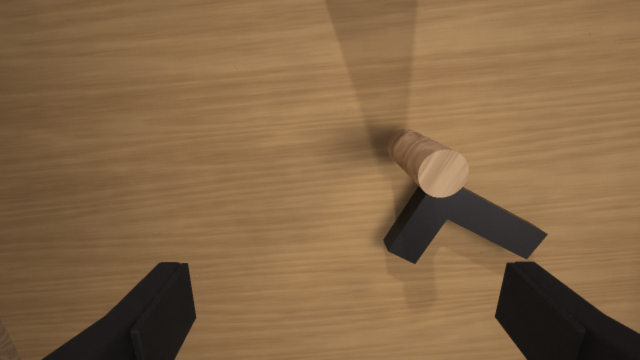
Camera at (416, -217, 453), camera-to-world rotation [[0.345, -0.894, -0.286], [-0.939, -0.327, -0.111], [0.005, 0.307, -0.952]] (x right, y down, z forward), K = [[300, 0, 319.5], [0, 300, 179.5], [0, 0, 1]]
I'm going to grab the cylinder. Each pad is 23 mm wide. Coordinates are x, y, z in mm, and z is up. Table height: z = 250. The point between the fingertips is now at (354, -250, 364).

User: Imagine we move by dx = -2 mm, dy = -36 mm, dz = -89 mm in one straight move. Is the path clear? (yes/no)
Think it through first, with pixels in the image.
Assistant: Path of the gripper's tip: (346, 290) to (385, 218)
Height above the table: 114 mm to 25 mm
Nothing is in the way.
Answer: yes

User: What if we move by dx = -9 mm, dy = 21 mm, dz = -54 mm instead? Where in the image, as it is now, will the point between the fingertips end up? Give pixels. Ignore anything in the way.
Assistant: (294, 224)

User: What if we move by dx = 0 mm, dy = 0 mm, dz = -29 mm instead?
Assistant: (340, 247)

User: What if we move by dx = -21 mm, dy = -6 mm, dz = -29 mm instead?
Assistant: (337, 288)

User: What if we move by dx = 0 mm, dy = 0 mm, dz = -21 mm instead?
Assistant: (342, 256)

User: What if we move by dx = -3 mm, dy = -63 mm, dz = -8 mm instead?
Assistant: (485, 328)

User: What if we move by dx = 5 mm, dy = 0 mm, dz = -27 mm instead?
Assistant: (345, 239)

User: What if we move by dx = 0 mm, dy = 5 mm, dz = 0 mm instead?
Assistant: (334, 286)
